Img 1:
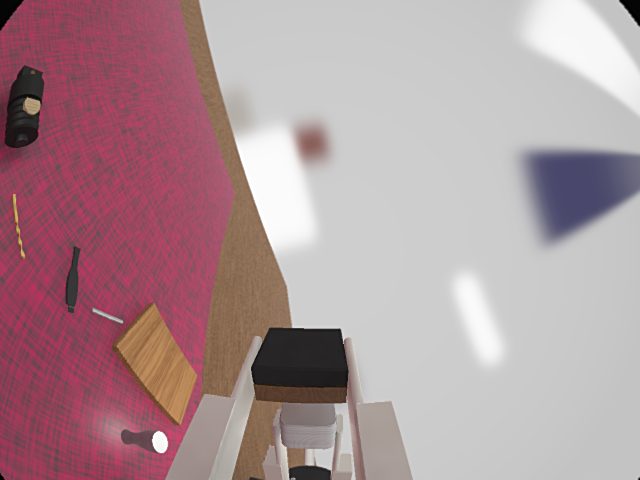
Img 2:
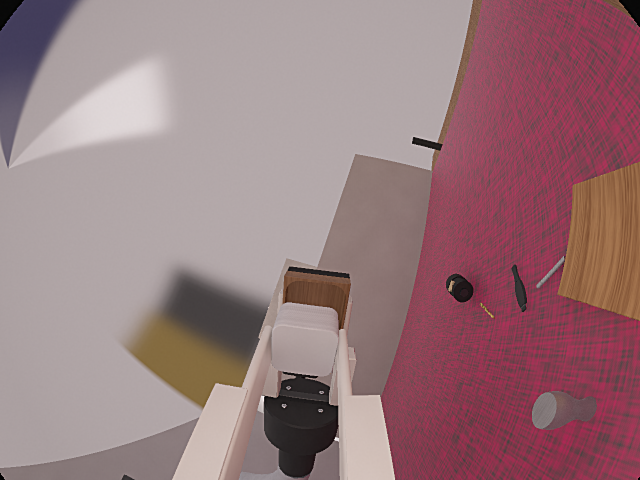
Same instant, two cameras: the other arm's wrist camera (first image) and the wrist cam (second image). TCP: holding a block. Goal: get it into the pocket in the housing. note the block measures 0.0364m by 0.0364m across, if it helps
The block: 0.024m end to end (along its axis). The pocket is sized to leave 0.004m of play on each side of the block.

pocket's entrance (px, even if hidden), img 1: (303, 377)

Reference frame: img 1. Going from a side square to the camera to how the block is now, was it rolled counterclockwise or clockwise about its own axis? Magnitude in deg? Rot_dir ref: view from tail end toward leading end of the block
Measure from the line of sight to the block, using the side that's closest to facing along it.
counterclockwise, 1 degree
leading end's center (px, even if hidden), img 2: (306, 328)

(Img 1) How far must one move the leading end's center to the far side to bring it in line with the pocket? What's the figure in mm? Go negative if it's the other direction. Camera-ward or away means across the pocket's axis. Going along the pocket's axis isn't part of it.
-1.0

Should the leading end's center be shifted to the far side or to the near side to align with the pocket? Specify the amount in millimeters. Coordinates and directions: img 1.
near side, 1.0 mm
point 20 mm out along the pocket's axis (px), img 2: (311, 324)
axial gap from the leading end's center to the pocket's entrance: 28.0 mm
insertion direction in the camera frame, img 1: [0.00, -0.99, -0.13]
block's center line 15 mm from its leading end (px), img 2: (304, 343)
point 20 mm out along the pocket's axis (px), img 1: (304, 400)
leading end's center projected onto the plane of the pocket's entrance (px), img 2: (310, 308)
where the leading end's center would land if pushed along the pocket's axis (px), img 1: (307, 376)
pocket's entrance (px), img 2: (313, 310)
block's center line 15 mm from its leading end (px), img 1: (308, 423)

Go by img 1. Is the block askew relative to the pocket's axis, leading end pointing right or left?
right

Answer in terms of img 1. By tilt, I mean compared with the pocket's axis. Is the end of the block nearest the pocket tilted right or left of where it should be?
right

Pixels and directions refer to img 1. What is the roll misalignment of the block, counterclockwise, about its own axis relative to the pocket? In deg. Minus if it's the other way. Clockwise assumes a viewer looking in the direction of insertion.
-1

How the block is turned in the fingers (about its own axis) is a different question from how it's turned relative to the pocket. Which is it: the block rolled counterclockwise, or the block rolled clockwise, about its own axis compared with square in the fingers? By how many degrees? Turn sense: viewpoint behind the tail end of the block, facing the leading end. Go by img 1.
clockwise, 6 degrees
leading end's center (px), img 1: (308, 408)

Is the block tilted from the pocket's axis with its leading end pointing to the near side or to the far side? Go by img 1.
far side

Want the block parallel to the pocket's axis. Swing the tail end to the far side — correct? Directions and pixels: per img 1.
yes
